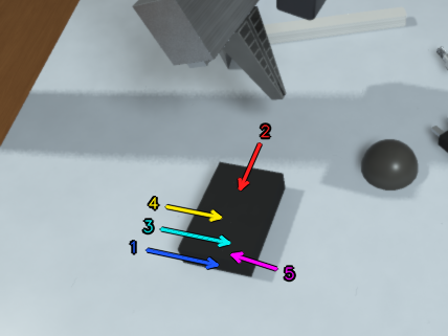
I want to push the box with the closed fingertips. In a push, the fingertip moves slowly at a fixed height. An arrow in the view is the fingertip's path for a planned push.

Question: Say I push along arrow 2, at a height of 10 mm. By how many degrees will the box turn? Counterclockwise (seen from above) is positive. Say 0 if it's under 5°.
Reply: 0
